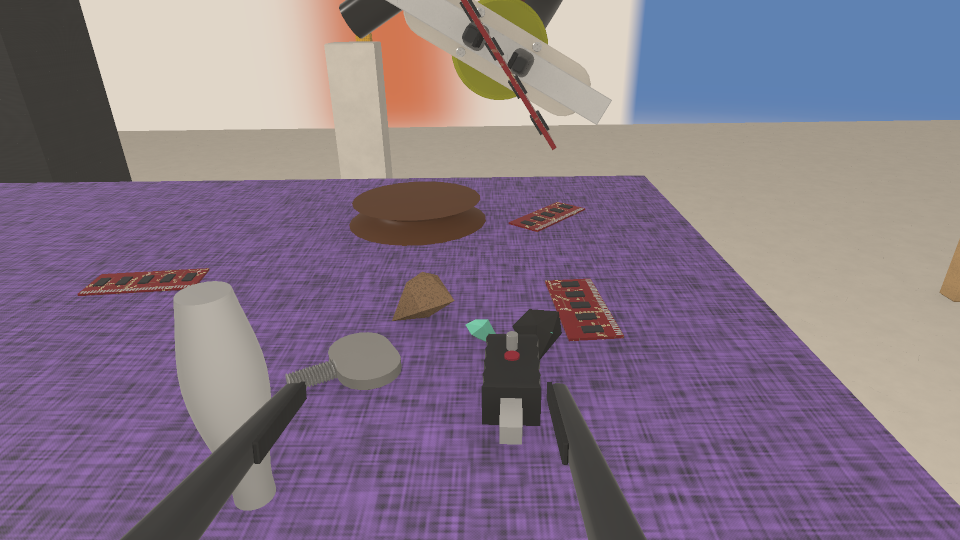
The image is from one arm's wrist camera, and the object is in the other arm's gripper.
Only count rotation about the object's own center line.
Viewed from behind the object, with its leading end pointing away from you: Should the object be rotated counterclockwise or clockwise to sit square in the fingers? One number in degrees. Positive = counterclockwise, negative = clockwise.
-28

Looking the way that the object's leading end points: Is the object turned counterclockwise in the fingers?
Yes
